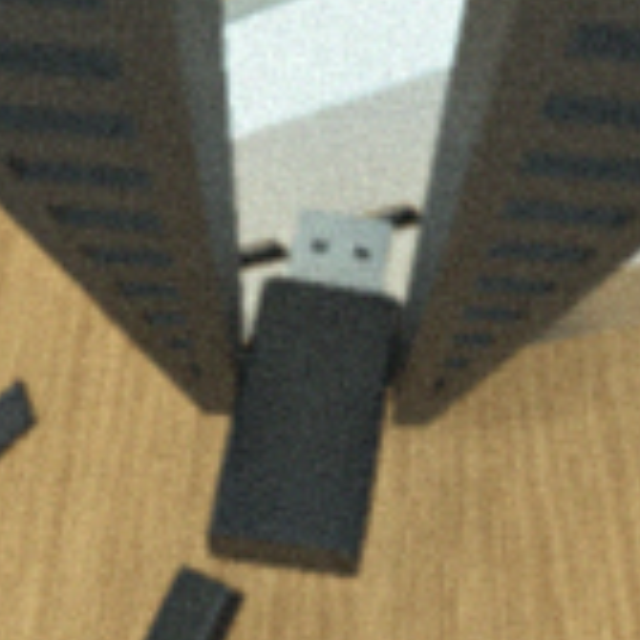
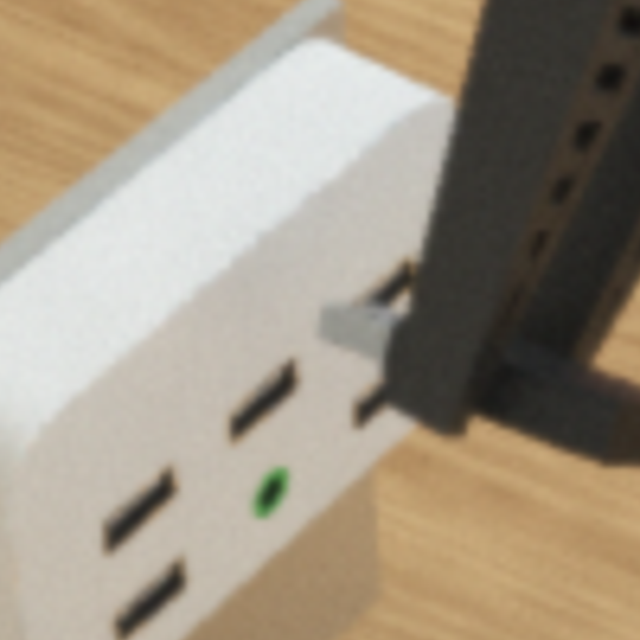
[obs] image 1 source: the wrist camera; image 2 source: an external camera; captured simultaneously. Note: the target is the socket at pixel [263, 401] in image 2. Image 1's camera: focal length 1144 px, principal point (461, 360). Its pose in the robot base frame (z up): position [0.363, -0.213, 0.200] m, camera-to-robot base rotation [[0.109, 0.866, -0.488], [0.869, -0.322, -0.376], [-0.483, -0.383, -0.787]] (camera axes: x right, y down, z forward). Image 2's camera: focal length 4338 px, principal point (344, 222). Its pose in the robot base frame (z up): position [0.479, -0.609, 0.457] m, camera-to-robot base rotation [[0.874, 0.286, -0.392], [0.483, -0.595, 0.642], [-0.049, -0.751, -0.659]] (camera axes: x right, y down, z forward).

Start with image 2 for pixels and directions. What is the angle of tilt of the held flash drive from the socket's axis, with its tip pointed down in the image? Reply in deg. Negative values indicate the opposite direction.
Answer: +5

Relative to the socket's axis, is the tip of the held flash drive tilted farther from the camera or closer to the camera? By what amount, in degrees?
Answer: farther, 6°

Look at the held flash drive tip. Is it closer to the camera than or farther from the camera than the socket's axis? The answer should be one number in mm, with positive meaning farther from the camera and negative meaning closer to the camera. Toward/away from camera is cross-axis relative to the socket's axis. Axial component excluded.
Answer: -8.4

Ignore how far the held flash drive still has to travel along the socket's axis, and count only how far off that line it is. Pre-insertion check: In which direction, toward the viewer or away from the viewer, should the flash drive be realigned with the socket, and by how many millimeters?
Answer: Away from the viewer, 8.4 mm

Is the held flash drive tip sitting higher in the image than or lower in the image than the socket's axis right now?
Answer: higher

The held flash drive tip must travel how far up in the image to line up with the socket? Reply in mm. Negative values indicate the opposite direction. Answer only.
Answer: -13.6

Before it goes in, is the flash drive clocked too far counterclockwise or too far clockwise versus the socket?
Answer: clockwise

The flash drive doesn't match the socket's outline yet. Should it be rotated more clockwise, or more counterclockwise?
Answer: It should be rotated more counterclockwise.

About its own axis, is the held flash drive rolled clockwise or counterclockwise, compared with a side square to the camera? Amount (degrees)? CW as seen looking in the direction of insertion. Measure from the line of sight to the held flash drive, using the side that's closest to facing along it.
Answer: Hard to tell from this view: probably between 11° clockwise and 20° counterclockwise. A closer look or another angle would help.
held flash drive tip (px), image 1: (346, 224)
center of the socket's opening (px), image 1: (379, 222)
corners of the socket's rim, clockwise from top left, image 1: (333, 224), (407, 203), (426, 221), (353, 240)
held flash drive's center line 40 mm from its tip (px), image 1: (292, 509)
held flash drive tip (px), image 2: (347, 320)
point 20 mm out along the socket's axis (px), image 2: (388, 467)
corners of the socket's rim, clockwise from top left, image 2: (229, 414), (294, 357), (296, 387), (232, 444)
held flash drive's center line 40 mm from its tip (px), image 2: (610, 420)
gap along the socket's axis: 10.0 mm
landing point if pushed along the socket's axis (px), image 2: (283, 288)
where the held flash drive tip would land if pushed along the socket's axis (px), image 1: (352, 159)

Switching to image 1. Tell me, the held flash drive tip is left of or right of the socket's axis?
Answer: left

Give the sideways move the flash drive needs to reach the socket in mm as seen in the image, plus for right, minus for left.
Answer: +4.5 mm
